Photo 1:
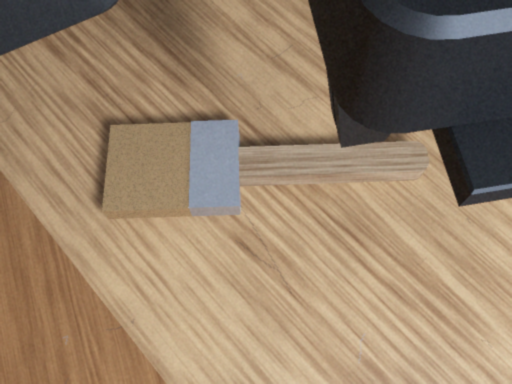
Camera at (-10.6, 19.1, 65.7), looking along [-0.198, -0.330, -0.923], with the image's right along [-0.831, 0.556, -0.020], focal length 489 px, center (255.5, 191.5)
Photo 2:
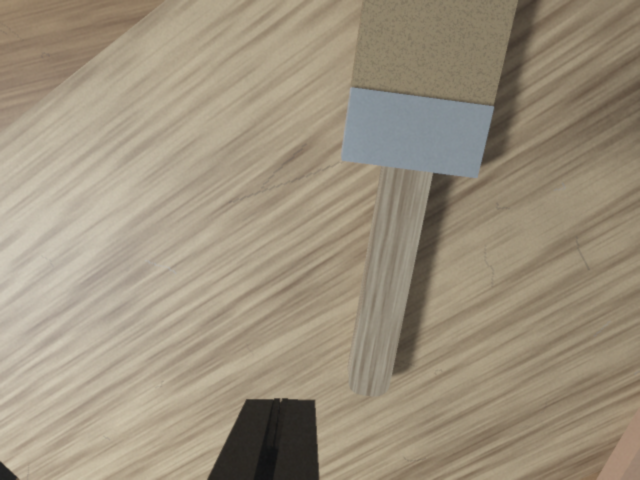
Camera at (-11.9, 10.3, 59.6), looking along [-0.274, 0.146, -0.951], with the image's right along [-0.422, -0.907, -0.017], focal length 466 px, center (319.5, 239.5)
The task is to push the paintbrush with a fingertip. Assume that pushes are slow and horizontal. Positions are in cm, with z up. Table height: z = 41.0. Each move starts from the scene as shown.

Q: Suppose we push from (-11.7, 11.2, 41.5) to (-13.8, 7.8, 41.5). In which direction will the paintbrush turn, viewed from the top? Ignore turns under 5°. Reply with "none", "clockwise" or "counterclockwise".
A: clockwise

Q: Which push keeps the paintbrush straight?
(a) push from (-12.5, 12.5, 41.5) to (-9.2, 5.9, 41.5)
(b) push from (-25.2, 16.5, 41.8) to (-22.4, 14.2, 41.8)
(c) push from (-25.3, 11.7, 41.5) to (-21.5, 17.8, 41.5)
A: (b)

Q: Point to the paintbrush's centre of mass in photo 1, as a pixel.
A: (232, 166)
